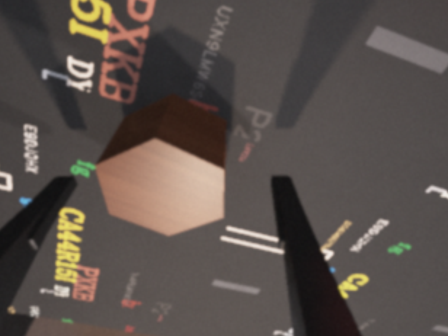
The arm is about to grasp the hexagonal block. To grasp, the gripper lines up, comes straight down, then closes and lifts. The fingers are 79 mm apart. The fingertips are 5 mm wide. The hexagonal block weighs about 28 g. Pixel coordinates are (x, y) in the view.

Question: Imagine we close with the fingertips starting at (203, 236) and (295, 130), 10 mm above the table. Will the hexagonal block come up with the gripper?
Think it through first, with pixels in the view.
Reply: Way in: clear.
Between the pads: nothing. They close 7 mm to the side of it.
Answer: No
